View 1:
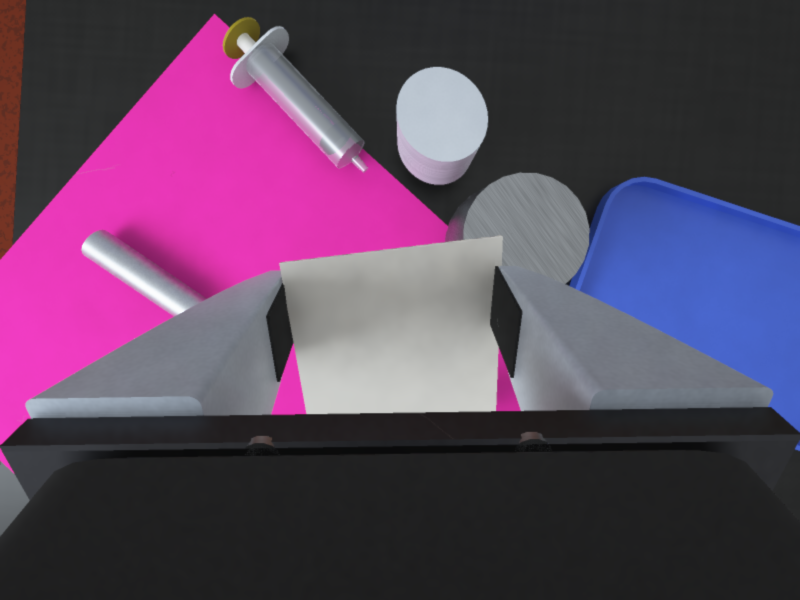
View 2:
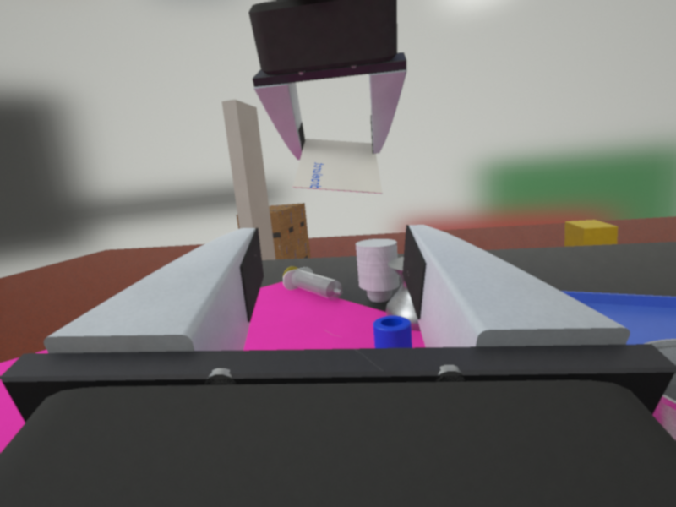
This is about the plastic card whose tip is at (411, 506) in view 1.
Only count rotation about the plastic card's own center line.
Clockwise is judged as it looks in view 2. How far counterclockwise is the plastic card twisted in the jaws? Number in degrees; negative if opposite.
-10

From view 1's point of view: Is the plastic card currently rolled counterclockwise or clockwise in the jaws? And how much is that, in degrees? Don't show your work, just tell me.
10° counterclockwise

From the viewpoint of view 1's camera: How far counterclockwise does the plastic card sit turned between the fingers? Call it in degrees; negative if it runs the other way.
10

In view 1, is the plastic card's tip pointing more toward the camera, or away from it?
away

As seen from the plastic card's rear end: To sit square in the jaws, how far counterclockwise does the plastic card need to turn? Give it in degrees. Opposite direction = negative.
-10
